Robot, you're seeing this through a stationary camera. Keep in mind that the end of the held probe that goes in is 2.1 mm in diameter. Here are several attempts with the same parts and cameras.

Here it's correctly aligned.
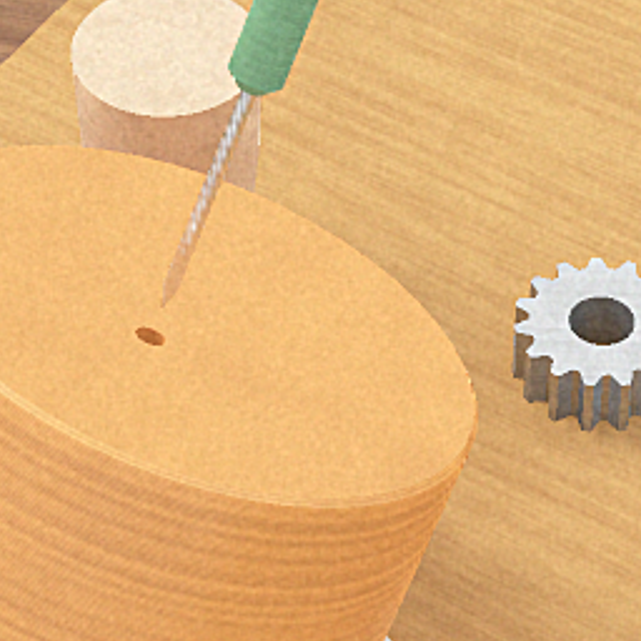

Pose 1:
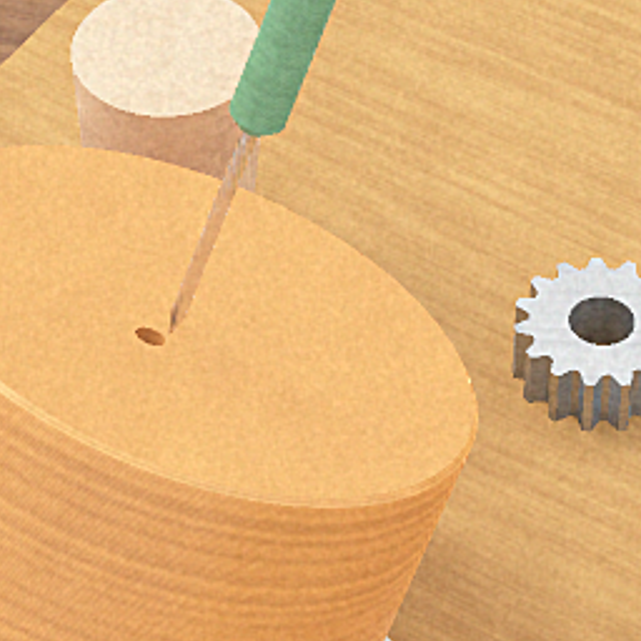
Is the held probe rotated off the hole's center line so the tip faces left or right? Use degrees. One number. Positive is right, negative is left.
0.2

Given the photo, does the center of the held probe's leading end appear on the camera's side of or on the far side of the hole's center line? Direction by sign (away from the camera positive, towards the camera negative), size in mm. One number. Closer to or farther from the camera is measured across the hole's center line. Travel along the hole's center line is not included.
2.4
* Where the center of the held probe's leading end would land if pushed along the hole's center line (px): (169,334)
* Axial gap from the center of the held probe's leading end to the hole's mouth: 0.2 mm

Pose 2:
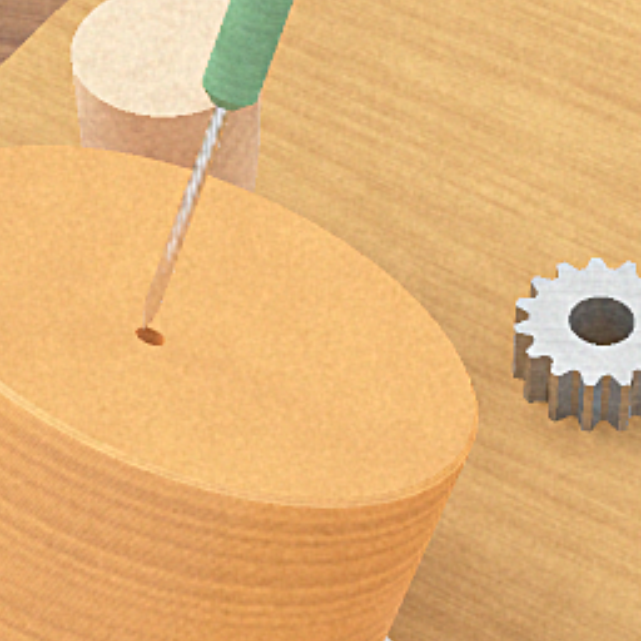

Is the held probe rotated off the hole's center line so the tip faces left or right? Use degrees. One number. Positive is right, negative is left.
1.9

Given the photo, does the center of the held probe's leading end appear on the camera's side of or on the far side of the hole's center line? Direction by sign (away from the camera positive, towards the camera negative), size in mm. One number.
-0.8
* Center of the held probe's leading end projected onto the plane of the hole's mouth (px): (140,336)
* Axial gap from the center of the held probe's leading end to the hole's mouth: 1.1 mm

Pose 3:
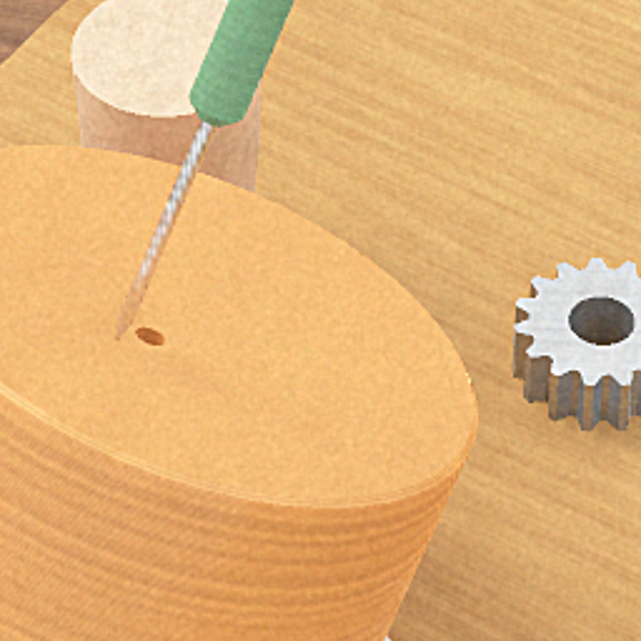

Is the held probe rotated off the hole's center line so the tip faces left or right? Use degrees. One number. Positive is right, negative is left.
-1.2

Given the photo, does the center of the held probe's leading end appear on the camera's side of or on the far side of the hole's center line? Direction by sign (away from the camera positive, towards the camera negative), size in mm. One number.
-5.0
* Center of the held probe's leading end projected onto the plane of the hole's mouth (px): (115,343)
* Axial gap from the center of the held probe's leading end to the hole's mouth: 0.5 mm

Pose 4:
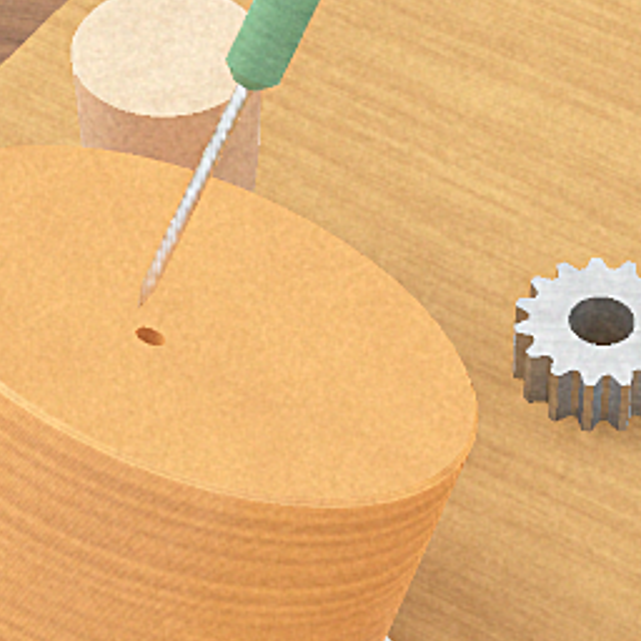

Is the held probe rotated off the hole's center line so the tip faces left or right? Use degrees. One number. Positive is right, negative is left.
-3.7

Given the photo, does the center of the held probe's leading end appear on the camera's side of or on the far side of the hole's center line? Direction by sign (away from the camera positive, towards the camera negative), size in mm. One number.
-3.5
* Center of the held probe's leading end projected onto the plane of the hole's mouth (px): (125,340)
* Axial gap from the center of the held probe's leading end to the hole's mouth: 5.1 mm

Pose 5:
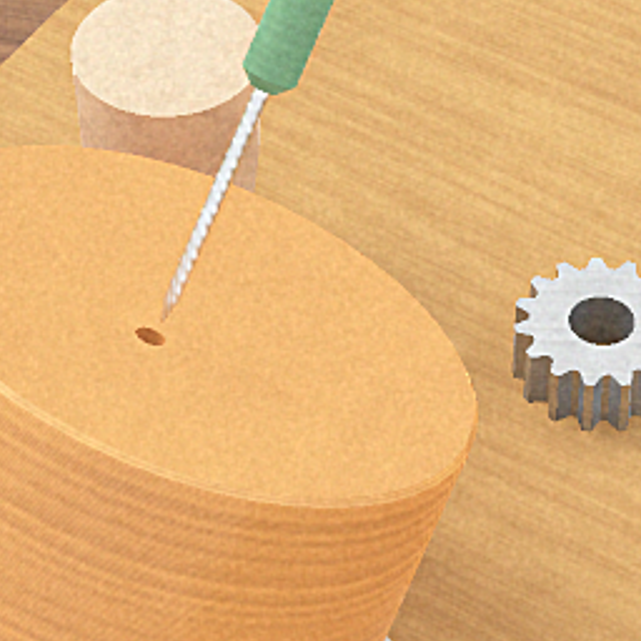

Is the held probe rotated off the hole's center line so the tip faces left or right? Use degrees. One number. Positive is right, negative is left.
-1.5

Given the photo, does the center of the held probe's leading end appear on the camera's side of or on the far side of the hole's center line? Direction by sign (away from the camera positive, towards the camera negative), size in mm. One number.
-1.6
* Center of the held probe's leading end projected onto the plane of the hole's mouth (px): (152,343)
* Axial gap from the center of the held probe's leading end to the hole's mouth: 3.4 mm

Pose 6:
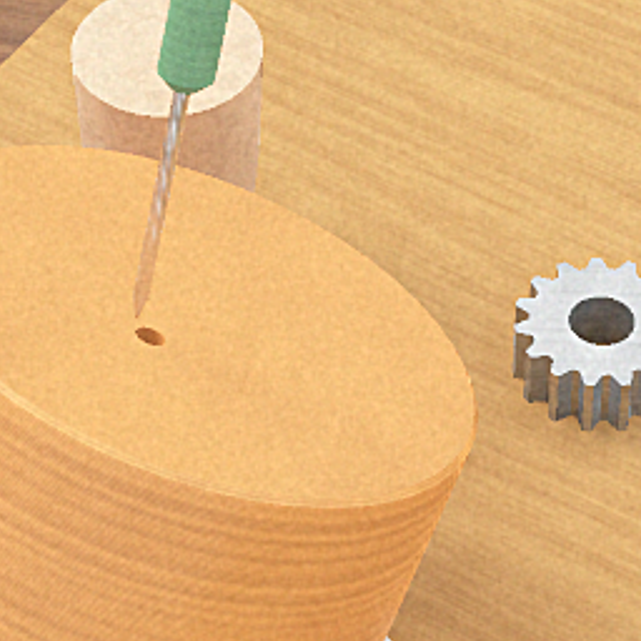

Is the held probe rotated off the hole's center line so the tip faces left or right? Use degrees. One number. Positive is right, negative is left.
9.0

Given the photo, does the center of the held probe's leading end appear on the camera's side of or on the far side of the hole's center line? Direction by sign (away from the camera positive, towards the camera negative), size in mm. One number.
-1.0
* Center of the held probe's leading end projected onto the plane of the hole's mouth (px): (130,332)
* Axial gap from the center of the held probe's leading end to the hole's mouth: 2.3 mm

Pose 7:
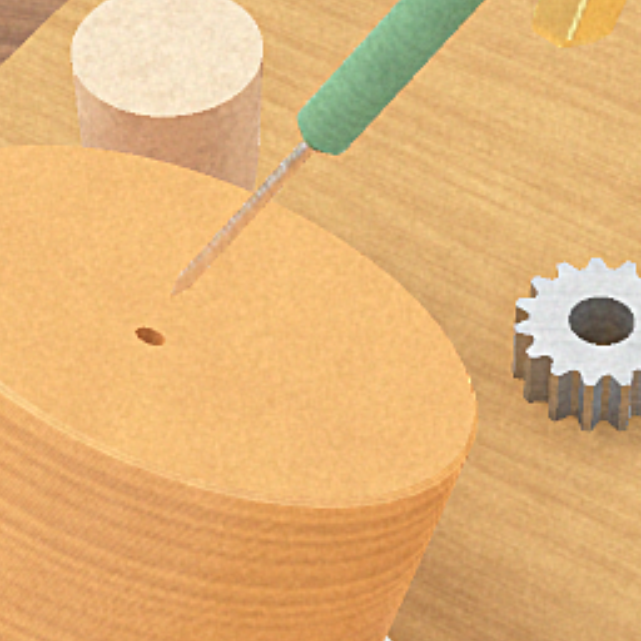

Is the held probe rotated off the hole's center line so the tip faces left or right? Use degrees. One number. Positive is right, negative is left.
-15.9

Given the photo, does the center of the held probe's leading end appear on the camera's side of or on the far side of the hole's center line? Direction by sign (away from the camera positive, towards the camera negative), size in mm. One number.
-0.2
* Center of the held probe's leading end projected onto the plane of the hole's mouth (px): (153,338)
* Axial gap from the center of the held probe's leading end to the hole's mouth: 6.5 mm
